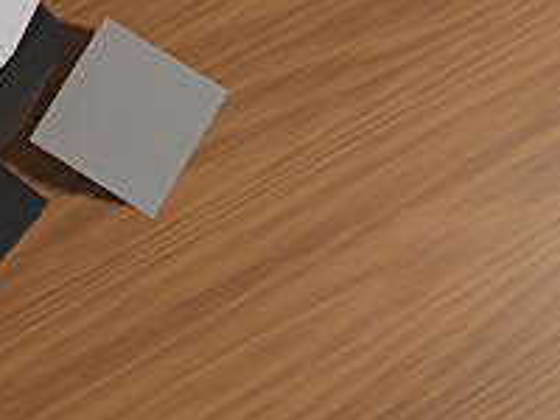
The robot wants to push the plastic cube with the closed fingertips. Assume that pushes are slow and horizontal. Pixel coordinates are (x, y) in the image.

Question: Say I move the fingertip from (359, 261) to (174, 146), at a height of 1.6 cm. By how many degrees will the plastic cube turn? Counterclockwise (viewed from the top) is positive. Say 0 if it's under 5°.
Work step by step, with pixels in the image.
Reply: In the image, it goes mostly left.
The center of mass is at (130, 118).
The push's line passes through the center of mass.
Pushing left, through the center of mass, slides it with almost no turn.
Answer: 0
